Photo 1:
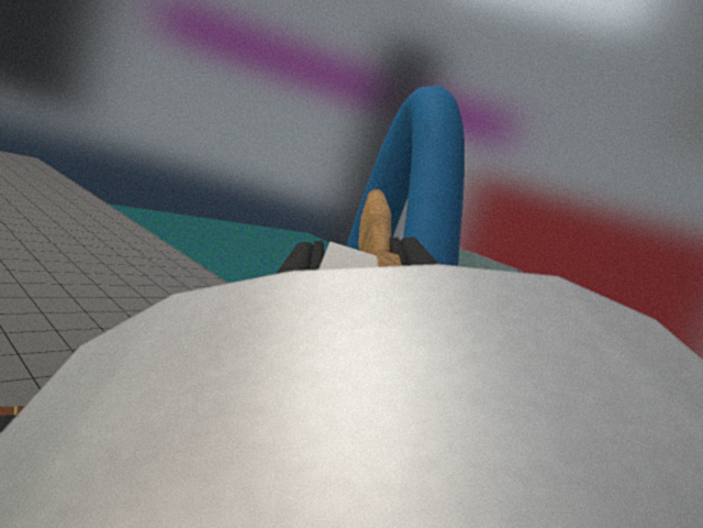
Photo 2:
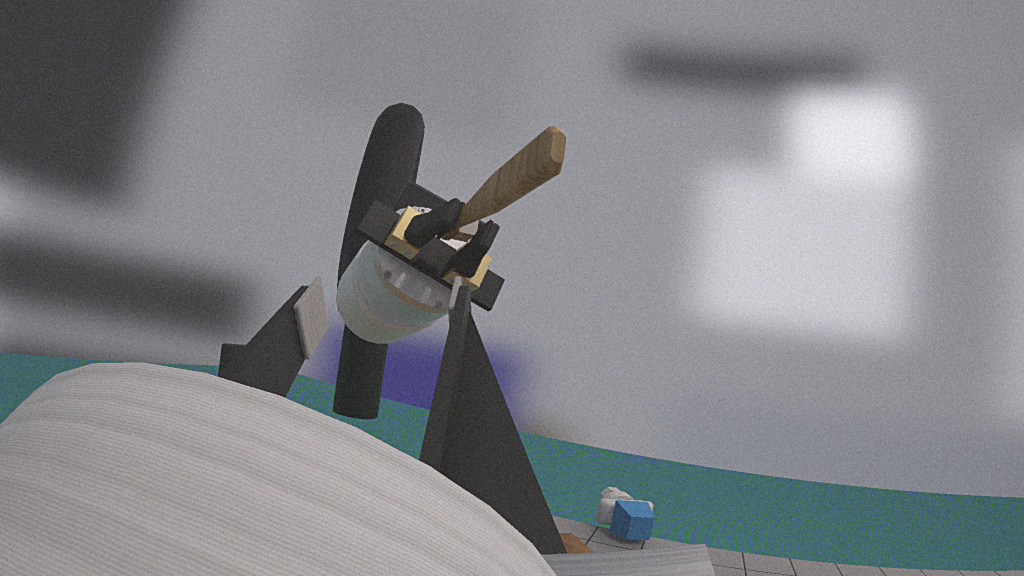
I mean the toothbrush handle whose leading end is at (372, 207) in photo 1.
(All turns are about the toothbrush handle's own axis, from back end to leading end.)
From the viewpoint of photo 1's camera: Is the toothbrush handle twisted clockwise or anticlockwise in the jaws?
Clockwise

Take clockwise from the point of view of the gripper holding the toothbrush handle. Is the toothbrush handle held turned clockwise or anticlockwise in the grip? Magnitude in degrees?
Clockwise, 20°
